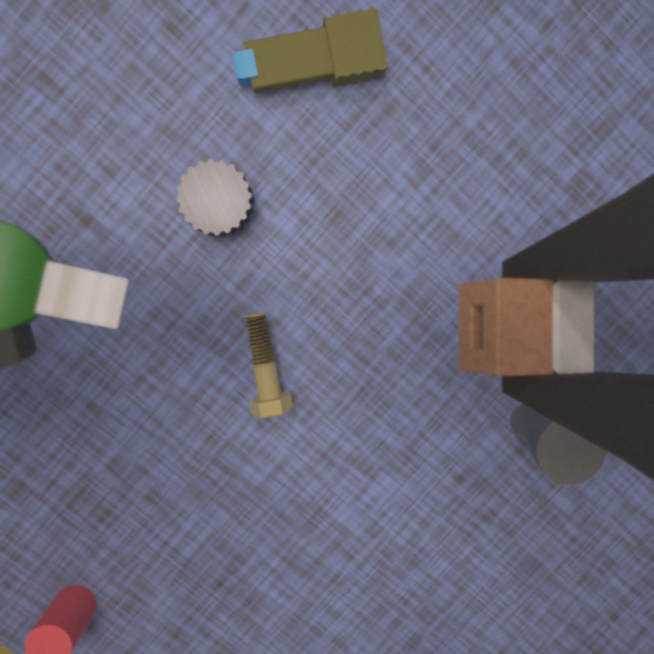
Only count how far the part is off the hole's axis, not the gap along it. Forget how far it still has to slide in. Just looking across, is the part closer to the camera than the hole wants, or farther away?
farther away

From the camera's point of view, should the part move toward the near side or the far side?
Toward the near side.

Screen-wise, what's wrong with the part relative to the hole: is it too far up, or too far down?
It's too far up on the screen.

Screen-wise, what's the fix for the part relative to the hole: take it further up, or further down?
Take it further down on the screen.

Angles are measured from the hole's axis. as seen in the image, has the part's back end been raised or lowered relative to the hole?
it's been raised.

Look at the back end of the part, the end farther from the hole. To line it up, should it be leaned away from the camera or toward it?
Toward it

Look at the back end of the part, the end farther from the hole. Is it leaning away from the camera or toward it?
Away

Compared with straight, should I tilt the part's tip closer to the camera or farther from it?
Farther from the camera.
